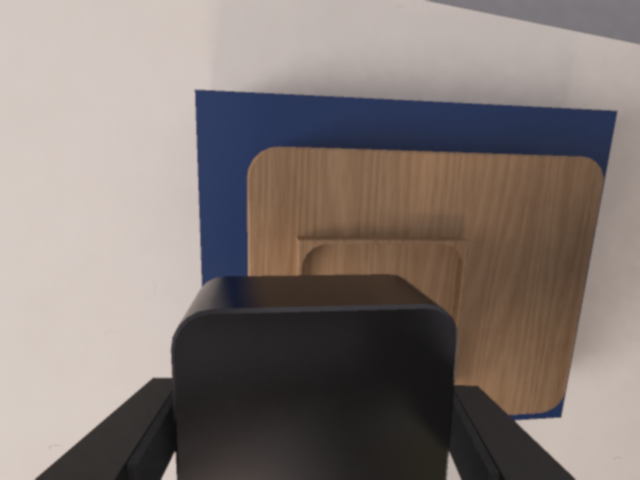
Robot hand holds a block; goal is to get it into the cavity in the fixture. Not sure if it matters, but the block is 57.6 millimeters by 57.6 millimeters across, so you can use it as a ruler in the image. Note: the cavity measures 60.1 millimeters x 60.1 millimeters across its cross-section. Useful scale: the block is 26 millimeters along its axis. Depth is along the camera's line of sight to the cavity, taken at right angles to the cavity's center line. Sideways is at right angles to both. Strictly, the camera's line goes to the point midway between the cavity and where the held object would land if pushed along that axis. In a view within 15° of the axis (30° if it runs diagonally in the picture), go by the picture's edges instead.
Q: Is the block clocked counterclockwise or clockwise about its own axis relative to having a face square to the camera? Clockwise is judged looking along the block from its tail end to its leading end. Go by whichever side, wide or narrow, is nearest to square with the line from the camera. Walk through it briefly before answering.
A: Across its leading end, its midline runs from (200, 383) to (407, 373)
Square to the camera, that would run from (203, 401) to (406, 355)
So it's rolled about 11° clockwise
Answer: Clockwise
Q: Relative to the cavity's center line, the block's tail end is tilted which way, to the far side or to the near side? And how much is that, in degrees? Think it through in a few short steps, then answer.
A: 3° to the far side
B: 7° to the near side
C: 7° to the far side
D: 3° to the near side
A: If it were straight, the block would be seen about 32° from end-on
It's seen about 29° from end-on
Its tail end leans 32 - 29 = 3° to the near side, so its leading end points to the far side
Answer: D
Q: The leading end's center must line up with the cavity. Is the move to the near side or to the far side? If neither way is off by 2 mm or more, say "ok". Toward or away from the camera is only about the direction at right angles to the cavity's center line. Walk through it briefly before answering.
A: Leading end at (307, 378), cavity at (380, 322)
Gap along the axis ≈ 37.4 mm
Pushed straight in, it lands at (297, 320)
Its miss has a component of 34.2 px to the near side
Scale that way ≈ 2.49 px/mm
Offset = 34.2 / 2.49 = 13.7 mm
Answer: Far side
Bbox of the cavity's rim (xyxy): [298, 244, 465, 398]
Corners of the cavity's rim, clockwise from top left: (301, 244), (465, 244), (448, 390), (298, 398)
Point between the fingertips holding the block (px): (315, 400)
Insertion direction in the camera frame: [-0.13, -0.21, 0.97]
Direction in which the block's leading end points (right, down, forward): [-0.13, -0.16, 0.98]
